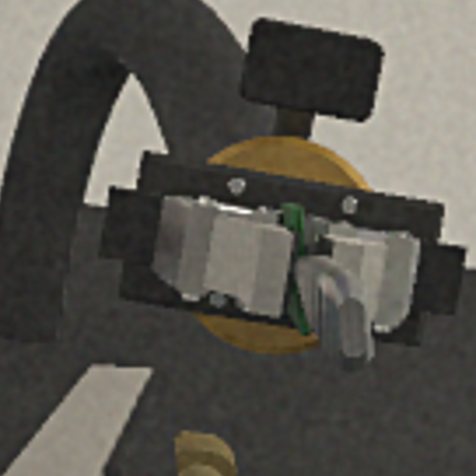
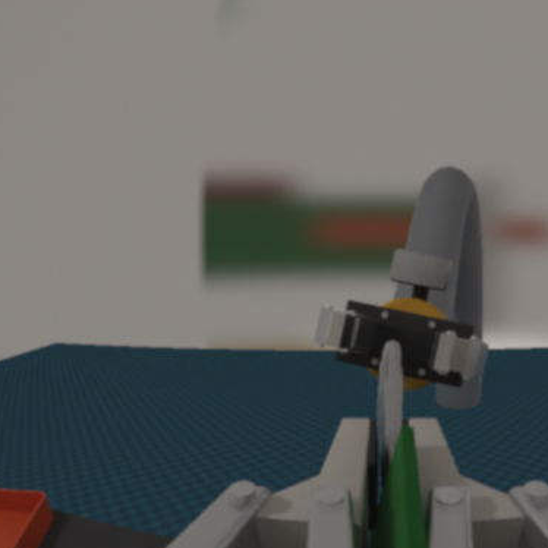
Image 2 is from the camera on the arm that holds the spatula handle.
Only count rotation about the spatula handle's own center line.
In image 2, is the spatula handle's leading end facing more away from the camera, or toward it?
away
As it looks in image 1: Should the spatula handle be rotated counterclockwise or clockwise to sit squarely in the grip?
clockwise
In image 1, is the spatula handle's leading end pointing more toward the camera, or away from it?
toward
